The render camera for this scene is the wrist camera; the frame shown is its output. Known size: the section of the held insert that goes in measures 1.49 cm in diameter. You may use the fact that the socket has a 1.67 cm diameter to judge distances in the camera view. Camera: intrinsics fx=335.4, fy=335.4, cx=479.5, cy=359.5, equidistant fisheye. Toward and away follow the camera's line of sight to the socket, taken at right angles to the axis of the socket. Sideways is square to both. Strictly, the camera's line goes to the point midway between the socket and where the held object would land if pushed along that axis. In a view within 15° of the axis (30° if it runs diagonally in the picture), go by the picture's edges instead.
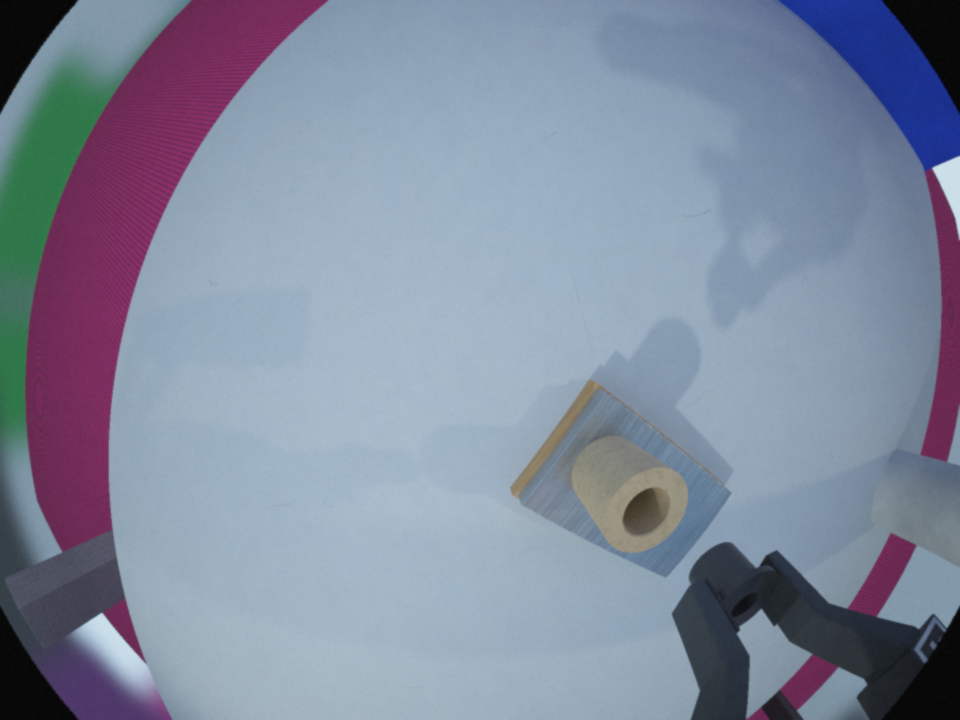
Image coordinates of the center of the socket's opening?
[648, 512]
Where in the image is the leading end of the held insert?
[713, 565]
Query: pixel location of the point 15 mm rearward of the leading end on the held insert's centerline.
[742, 601]
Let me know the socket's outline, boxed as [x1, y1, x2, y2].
[623, 488, 670, 535]
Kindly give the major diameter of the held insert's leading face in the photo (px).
59 px
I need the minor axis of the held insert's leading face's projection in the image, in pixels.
28 px
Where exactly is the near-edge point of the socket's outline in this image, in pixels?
[633, 498]
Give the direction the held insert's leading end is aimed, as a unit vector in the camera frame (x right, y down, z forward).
[0.05, -0.13, 0.99]
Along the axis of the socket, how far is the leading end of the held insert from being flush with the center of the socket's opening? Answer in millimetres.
26.7 mm
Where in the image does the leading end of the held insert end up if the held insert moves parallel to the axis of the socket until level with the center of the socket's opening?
[666, 520]
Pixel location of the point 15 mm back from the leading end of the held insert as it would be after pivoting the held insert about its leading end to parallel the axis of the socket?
[746, 597]
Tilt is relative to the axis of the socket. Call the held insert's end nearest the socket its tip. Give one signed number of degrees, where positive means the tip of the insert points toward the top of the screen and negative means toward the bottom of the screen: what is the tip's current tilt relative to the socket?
5
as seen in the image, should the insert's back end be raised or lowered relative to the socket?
it should be raised.
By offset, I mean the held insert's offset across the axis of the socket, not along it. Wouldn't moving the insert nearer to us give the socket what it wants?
Yes
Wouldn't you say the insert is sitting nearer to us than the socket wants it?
No
